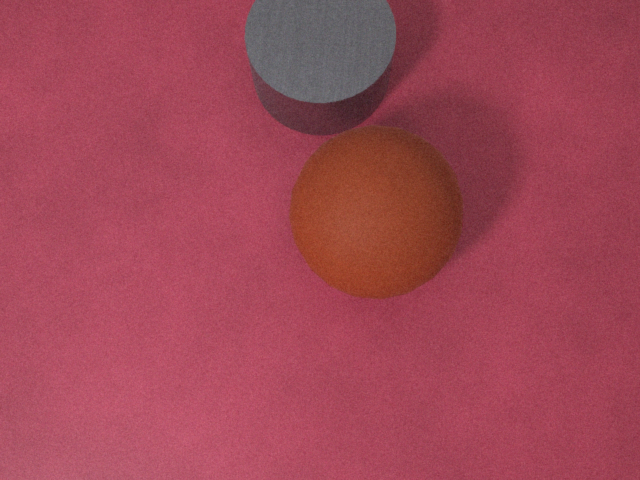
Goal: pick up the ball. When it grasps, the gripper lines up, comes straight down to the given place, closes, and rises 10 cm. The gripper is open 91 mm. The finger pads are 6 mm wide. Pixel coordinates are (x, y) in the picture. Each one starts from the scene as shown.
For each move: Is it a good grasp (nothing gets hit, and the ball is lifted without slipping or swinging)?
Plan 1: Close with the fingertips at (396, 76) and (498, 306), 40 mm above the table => No.
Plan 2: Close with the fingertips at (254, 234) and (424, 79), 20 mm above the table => No.
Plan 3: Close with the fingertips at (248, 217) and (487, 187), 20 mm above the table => Yes.
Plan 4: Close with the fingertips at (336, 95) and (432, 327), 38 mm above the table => Yes.
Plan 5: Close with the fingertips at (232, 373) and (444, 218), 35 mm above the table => No.
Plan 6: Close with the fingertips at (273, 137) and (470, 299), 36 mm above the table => Yes.
